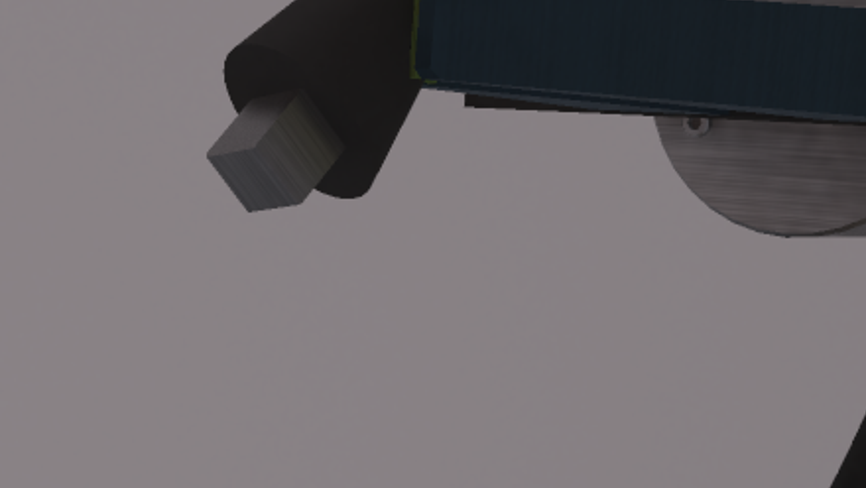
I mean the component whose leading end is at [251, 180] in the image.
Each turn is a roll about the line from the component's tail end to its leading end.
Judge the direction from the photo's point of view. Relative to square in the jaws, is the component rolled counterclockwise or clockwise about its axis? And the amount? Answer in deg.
counterclockwise, 13°
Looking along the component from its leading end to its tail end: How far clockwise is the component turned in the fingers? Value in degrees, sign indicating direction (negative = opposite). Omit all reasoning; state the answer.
-13
